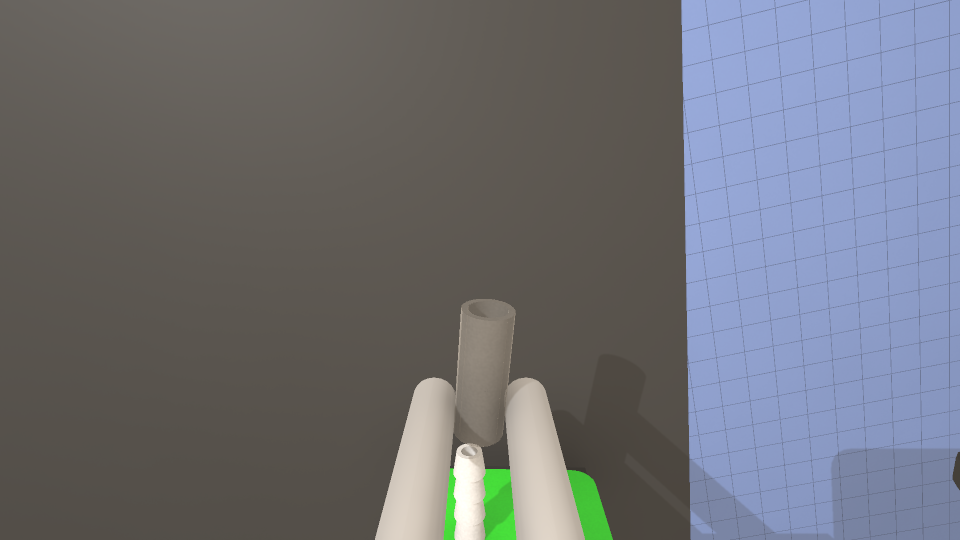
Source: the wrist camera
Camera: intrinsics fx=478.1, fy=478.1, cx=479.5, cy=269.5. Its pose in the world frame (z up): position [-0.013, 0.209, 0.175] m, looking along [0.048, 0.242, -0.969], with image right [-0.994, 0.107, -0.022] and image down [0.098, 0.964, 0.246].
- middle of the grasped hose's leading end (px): (478, 431)
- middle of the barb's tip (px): (469, 451)
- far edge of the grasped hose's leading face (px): (477, 415)
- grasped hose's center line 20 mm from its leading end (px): (483, 364)
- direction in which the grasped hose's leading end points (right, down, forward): [-0.07, 0.94, 0.32]
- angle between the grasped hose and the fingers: 86.0°
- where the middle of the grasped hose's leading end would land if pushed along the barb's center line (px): (478, 475)
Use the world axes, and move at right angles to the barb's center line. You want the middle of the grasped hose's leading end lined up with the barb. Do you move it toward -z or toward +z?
-z
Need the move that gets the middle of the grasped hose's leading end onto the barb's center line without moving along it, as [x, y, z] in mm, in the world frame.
[2.8, -0.3, -10.7]
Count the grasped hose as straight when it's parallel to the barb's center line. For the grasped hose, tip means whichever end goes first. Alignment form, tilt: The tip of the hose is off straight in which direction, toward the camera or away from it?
The tip is off straight by 4.6° away from the camera.
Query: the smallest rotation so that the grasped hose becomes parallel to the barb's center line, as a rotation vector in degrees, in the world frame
[4, 0, 4]
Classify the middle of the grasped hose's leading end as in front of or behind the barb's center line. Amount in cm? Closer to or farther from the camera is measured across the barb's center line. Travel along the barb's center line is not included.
1.08 cm in front
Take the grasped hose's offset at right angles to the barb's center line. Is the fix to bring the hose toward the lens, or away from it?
Away from the lens, 10.8 mm.
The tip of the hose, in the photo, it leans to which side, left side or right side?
left
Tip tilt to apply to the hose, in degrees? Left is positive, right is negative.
-4.1°
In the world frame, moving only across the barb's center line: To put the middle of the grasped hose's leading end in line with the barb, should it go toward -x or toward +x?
+x
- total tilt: 6.1°
